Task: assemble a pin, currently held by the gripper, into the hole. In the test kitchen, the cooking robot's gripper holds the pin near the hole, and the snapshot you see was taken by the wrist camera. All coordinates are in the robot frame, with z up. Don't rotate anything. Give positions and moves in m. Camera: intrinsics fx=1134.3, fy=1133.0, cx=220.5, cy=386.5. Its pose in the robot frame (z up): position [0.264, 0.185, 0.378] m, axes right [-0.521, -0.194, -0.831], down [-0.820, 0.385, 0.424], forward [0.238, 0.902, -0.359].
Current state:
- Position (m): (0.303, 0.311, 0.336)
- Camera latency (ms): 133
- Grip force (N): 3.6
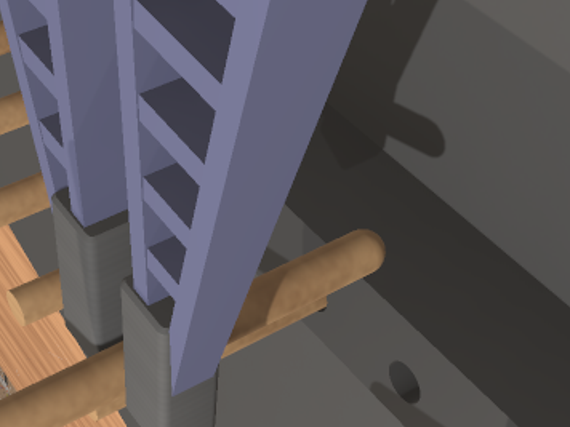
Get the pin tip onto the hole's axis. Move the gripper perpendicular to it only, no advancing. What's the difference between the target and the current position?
(-0.014, 0.020, 0.000)
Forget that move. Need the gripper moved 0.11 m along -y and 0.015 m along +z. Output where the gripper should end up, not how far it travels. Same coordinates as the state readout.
(0.303, 0.201, 0.351)
